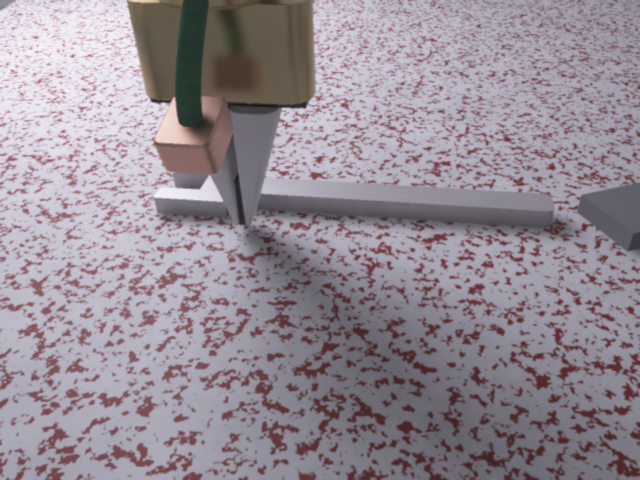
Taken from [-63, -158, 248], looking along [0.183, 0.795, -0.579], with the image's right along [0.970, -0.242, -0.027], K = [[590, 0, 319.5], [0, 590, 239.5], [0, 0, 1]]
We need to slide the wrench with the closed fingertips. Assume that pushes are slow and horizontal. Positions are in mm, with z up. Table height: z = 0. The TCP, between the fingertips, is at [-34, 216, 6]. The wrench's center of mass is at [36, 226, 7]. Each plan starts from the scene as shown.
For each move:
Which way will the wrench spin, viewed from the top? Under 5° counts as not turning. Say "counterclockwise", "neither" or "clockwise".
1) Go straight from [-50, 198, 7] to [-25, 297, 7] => clockwise
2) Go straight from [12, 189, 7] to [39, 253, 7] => clockwise
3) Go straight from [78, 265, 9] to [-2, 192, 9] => neither
